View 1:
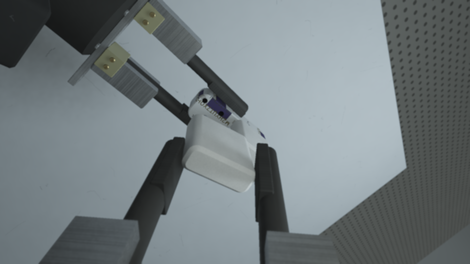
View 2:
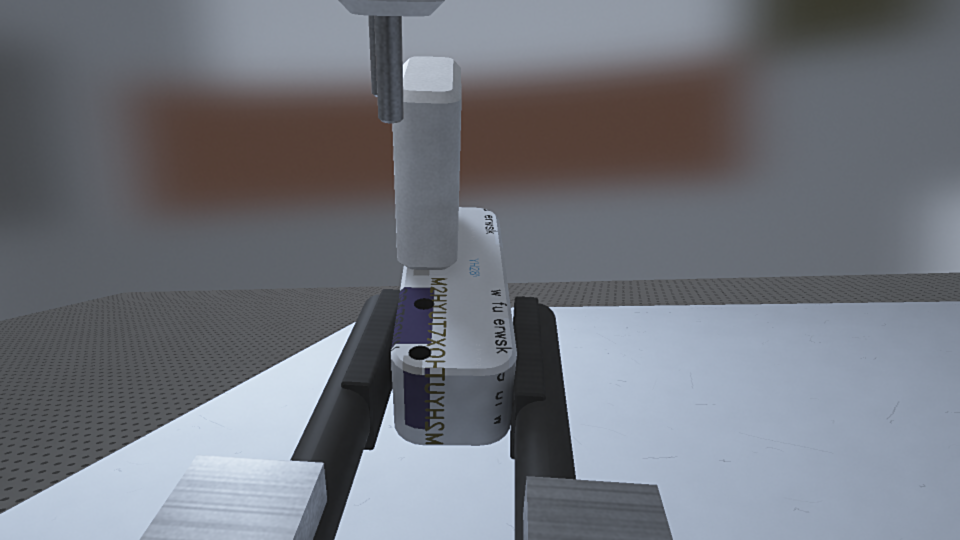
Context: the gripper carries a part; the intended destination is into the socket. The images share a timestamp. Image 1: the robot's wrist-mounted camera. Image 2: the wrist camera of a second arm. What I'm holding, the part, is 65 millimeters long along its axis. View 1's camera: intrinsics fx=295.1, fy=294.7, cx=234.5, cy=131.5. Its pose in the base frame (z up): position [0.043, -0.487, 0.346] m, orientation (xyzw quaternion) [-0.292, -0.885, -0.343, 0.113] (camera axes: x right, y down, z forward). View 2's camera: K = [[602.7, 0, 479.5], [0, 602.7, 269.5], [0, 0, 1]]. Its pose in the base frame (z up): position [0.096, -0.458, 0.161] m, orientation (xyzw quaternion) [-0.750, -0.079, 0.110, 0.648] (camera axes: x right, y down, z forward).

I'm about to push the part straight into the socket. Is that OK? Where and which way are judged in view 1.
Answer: Not yet. Turn the part 10.4 degrees clockwise, as seen from its rear end. Shift the part 3 mm left and 5 mm to the far side. Then guide it straight in.
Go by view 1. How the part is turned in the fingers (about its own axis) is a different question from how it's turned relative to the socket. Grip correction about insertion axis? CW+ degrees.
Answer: -28.0°
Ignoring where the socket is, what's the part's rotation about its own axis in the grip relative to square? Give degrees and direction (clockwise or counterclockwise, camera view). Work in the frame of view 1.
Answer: 28.0° clockwise
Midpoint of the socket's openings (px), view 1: [213, 107]
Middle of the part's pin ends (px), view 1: [216, 123]
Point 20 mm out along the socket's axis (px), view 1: [212, 115]
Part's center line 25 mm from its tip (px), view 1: [217, 138]
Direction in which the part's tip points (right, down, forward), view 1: [-0.08, -0.43, 0.90]
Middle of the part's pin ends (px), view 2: [386, 107]
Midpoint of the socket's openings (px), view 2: [422, 326]
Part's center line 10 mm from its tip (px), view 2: [384, 51]
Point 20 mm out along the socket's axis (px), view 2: [421, 251]
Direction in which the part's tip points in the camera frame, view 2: [-0.04, 0.88, 0.48]
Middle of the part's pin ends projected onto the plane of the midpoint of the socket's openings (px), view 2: [395, 329]
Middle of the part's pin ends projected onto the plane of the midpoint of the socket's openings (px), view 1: [216, 101]
